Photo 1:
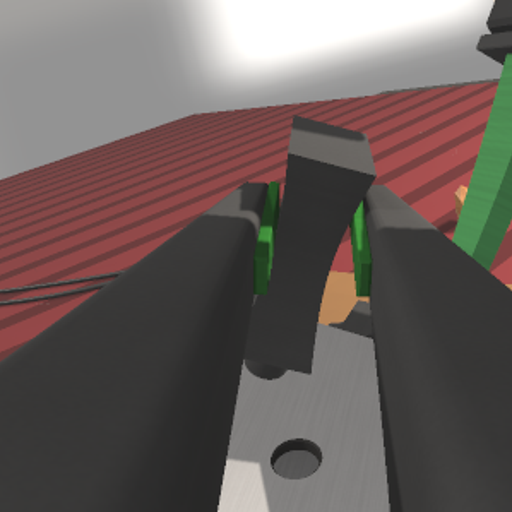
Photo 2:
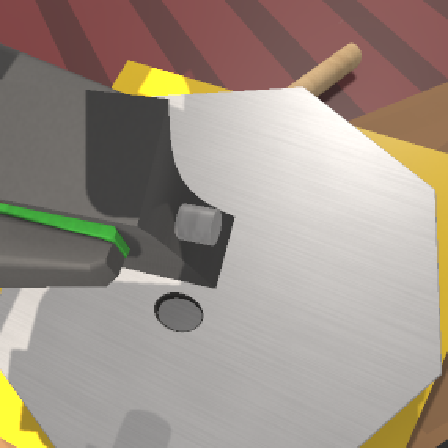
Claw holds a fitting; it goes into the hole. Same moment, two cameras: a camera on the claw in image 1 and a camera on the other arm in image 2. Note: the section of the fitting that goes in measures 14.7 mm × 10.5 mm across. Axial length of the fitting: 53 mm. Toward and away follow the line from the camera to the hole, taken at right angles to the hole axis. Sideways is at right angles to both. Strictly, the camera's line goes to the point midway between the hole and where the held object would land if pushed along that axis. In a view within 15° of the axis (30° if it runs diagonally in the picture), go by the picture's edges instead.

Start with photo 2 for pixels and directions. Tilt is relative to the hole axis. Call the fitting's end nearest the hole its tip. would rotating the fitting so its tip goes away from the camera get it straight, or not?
no

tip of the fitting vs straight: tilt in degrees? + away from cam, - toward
+9°

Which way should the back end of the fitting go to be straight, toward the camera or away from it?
Away from the camera, by 9°.

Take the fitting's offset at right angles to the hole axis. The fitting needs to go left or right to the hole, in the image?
Left

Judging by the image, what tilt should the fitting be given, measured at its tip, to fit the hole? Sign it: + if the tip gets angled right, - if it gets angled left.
-11°

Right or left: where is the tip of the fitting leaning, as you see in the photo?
right

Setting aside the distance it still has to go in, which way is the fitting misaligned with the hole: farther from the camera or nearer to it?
Farther

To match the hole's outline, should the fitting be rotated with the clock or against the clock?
with

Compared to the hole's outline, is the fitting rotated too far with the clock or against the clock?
against

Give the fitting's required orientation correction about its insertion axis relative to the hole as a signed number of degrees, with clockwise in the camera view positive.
9°
